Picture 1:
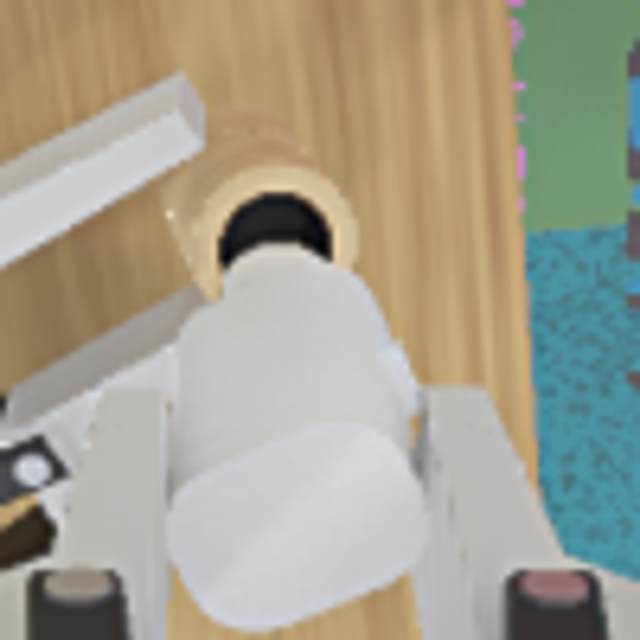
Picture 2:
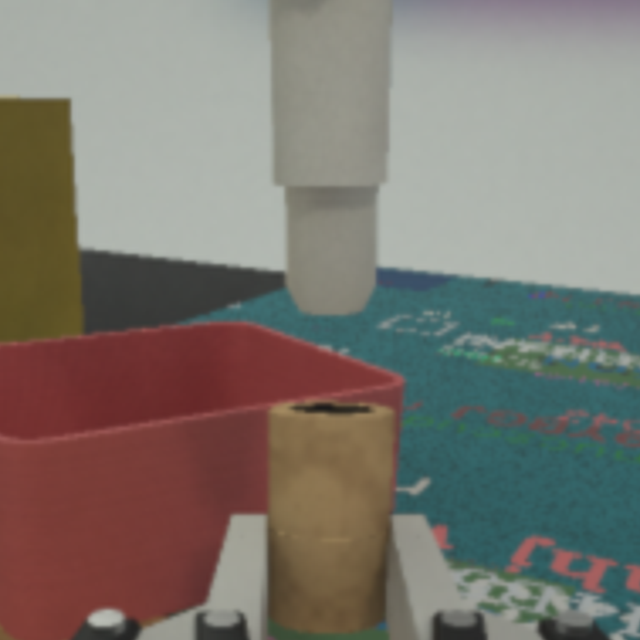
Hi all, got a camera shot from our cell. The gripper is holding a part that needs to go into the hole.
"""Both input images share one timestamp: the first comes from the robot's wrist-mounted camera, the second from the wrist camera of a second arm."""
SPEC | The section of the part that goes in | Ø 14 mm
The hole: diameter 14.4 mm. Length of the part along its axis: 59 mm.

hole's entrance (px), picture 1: (275, 248)
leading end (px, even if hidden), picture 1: (278, 292)
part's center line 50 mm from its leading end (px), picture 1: (293, 482)
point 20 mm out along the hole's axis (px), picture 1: (307, 296)
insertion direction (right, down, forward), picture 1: [-0.17, -0.39, 0.90]
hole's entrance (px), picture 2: (332, 408)
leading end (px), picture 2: (331, 309)
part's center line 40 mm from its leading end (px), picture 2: (332, 18)
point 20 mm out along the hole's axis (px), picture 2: (336, 281)
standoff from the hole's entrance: 16 mm
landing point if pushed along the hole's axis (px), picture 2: (328, 410)
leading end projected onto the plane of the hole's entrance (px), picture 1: (255, 254)
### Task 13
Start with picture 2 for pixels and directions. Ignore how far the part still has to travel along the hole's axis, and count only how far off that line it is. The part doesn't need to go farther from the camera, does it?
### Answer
Yes, it does.
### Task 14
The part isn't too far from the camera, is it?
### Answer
No, it isn't.
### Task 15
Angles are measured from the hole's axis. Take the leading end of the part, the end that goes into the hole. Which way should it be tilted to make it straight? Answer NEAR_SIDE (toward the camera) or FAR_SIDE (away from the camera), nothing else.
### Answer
NEAR_SIDE
